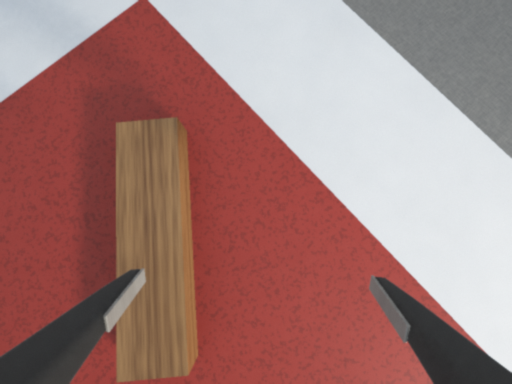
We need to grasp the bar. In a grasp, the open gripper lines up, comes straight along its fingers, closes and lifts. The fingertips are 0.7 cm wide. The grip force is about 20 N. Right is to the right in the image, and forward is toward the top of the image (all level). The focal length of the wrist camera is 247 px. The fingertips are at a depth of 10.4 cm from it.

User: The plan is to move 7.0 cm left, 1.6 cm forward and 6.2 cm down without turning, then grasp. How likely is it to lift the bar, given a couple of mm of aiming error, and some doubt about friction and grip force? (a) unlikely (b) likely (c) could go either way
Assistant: b

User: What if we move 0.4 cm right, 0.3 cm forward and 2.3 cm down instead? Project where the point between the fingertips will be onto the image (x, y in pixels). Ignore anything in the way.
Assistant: (265, 264)

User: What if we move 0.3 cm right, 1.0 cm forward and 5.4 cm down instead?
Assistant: (262, 245)

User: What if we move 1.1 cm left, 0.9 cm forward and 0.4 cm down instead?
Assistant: (233, 254)

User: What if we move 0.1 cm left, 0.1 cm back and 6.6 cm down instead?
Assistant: (256, 262)
